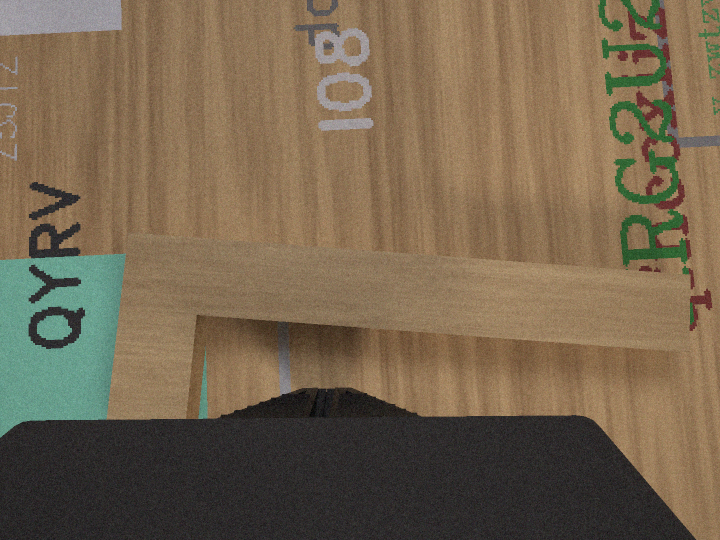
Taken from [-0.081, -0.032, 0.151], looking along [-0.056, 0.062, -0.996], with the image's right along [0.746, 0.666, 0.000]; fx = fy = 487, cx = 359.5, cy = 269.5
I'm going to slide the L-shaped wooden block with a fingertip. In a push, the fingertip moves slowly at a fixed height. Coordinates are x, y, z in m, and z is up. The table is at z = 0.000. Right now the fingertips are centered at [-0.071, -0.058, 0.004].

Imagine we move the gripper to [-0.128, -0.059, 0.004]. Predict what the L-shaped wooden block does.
It slides, and turns clockwise by about 10° (seen from above).
